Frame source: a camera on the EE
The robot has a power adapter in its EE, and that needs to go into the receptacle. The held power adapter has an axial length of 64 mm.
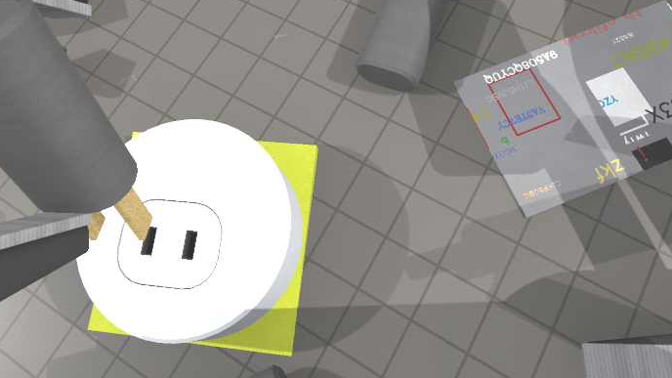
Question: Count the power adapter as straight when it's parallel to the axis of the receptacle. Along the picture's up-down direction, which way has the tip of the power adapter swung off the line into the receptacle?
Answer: Downward
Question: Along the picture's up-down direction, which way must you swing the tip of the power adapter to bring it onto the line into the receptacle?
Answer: Upward
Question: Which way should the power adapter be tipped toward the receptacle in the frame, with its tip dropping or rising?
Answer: rising
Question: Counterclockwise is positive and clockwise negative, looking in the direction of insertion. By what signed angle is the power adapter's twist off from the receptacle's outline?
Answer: +4°
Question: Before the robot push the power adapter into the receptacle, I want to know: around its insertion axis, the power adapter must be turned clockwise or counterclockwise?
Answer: Clockwise
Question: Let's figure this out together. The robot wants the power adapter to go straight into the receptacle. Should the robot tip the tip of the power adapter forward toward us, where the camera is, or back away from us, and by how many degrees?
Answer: Back away from us, 11 degrees.
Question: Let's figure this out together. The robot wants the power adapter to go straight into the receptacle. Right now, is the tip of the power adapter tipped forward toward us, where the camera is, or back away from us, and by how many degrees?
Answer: Forward toward us, 11 degrees.
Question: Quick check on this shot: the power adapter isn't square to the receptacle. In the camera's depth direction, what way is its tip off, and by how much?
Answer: Toward the camera, 11°
